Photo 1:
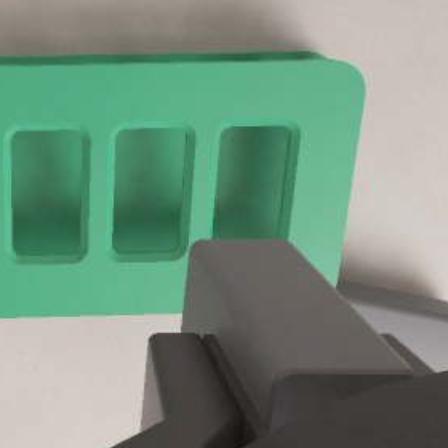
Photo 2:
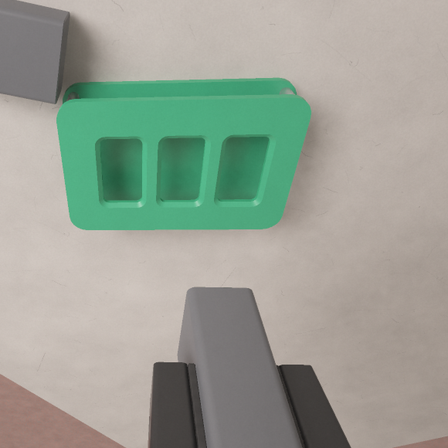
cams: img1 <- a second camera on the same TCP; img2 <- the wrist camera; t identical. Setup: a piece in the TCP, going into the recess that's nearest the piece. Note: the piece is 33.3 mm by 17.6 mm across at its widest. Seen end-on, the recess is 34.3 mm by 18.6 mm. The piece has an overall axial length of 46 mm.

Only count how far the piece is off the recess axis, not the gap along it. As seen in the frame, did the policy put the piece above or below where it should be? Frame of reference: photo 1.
Below
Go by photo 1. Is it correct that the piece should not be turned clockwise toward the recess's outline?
Yes
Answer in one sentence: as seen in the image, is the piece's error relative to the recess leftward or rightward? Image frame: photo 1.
Its error is leftward.
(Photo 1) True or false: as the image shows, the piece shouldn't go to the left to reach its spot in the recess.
True
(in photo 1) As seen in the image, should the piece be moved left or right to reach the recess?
Right
